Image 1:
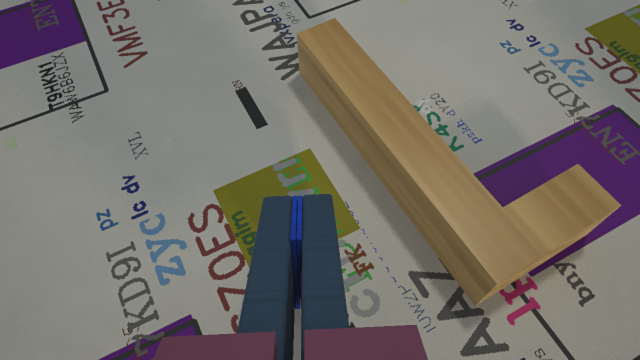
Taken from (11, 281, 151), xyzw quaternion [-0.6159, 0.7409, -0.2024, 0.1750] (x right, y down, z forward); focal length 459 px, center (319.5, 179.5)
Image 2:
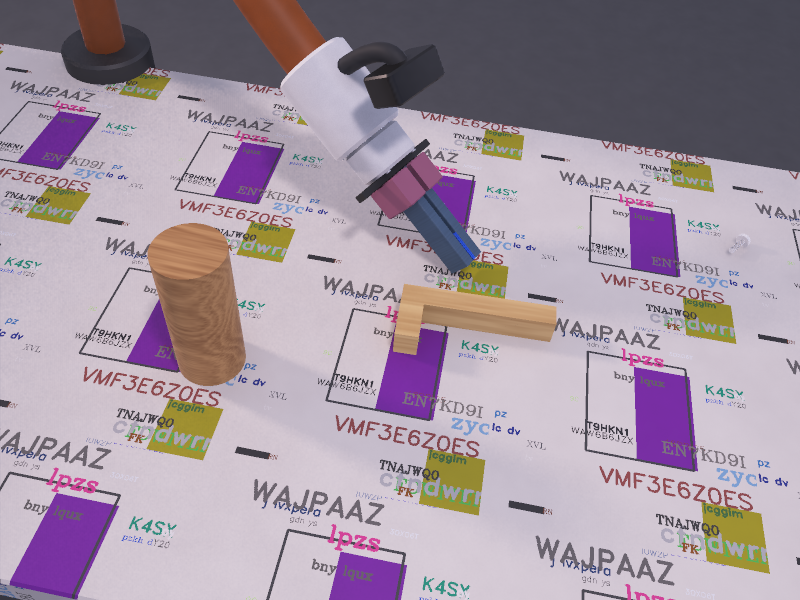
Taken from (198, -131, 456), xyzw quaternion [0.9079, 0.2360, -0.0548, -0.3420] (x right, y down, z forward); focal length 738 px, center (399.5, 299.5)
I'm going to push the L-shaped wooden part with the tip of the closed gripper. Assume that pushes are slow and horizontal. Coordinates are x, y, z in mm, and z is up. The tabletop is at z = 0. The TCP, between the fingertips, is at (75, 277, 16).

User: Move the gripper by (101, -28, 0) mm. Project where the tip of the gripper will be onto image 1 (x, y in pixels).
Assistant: (325, 10)

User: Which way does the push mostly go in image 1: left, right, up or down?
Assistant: up

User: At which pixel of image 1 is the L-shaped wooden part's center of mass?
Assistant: (426, 160)

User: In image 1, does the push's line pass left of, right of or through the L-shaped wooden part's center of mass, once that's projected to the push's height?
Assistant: Left of it

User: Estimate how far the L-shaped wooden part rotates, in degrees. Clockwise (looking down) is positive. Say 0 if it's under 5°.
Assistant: 15
